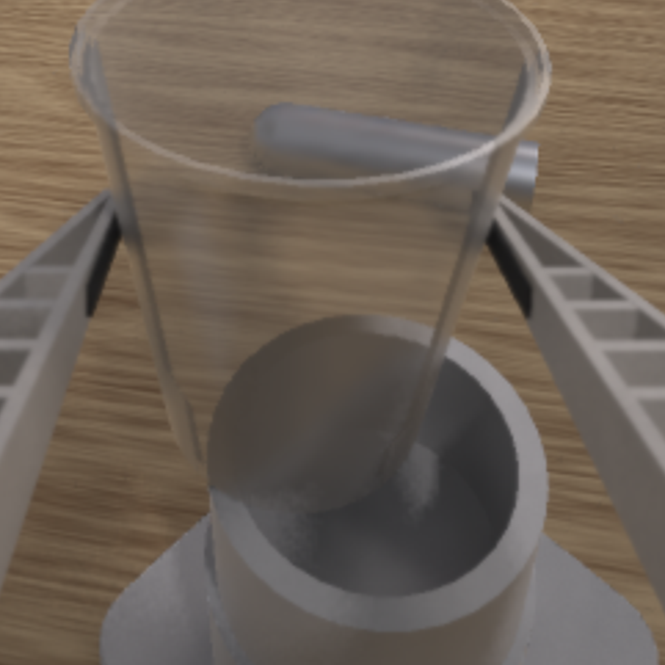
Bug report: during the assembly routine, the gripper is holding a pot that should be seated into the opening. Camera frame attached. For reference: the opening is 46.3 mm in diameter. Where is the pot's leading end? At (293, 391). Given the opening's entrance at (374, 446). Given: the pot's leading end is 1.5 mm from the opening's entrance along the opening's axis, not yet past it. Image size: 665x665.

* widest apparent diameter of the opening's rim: 291 px
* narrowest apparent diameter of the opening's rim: 257 px
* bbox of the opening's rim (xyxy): [234, 333, 518, 595]
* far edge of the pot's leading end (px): (300, 296)
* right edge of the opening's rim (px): (517, 456)
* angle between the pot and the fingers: 73.6°
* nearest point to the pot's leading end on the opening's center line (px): (374, 441)
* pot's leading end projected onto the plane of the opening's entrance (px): (293, 396)

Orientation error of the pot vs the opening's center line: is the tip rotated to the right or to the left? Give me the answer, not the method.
left

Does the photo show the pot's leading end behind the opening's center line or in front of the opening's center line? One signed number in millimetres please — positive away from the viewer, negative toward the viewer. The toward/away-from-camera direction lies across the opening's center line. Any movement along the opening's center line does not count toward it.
8.4

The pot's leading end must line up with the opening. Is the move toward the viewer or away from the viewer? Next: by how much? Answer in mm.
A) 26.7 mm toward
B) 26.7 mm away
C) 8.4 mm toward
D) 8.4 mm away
C

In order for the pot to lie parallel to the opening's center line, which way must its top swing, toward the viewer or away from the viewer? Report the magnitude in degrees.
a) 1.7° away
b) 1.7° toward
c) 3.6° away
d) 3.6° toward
b

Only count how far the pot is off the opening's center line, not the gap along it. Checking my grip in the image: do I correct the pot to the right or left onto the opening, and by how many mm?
Right, 13.8 mm

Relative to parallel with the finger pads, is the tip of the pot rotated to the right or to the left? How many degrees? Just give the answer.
0.6° left
